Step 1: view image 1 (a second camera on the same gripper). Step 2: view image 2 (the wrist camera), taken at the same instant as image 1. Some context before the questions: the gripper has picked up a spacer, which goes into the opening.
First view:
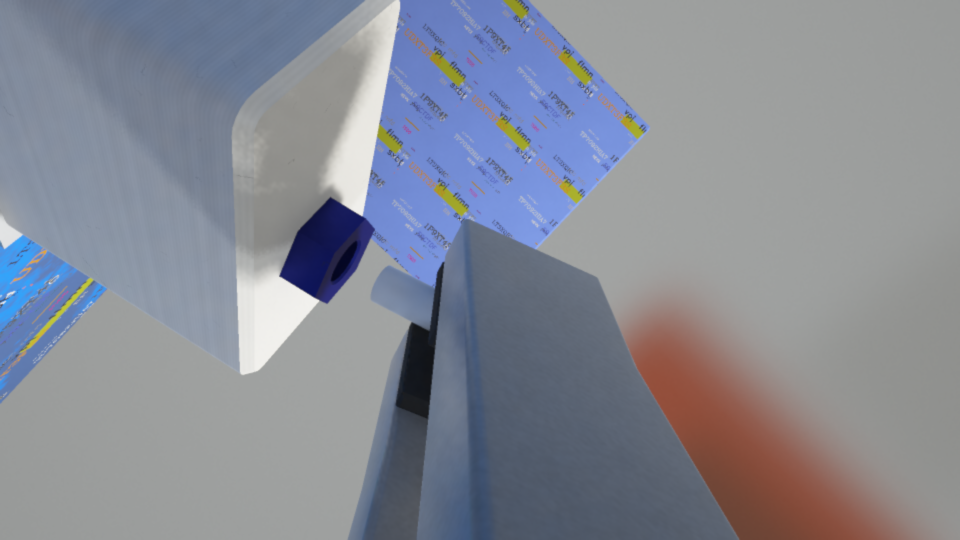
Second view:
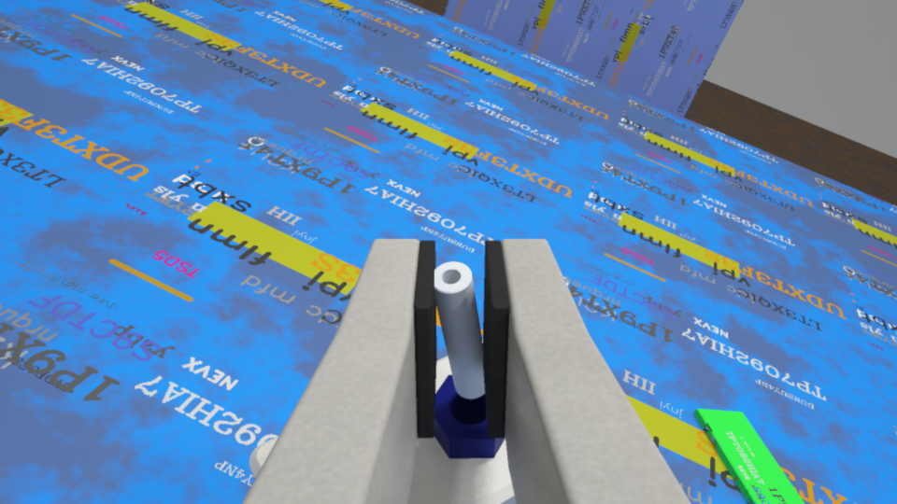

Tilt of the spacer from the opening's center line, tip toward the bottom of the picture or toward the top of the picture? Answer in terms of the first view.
down
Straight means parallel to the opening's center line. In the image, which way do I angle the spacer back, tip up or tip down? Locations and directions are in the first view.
Tip up
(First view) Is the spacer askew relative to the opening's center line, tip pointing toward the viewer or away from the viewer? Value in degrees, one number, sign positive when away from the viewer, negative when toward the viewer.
7
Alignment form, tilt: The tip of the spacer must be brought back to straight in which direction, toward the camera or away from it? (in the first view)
The tip must be brought back 7° toward the camera.
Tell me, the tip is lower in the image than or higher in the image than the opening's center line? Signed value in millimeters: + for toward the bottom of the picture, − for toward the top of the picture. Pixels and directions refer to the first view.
-0.1
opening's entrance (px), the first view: [346, 262]
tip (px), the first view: [381, 283]
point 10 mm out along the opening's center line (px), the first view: [401, 296]
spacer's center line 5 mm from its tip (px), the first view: [409, 297]
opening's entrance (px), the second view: [470, 405]
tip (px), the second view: [471, 383]
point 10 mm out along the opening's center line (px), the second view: [471, 372]
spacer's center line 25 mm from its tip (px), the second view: [454, 295]
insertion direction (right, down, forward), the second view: [0.00, 0.72, 0.69]
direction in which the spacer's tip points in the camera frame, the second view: [0.12, 0.67, 0.73]
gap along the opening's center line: 6.3 mm
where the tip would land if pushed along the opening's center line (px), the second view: [471, 404]
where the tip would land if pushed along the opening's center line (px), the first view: [346, 262]
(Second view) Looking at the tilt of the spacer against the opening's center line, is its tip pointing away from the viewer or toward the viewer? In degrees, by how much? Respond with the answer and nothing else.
away, 4°
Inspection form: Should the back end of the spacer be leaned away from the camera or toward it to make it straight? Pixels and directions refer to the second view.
The back end should be leaned 4° away from the camera.
